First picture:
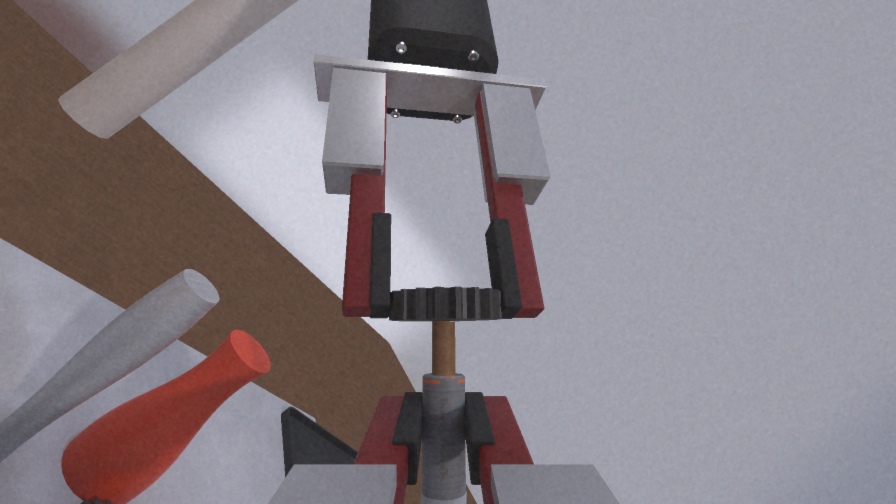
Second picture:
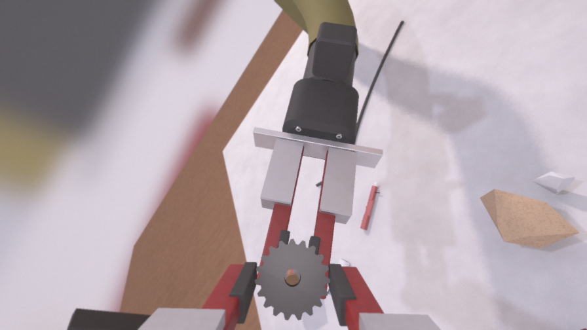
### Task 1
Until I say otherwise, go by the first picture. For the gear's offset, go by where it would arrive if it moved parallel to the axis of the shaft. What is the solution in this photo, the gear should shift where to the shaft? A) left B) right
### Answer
A
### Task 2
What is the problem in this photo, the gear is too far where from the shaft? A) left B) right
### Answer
B
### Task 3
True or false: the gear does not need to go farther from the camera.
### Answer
False
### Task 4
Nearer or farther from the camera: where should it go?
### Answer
farther
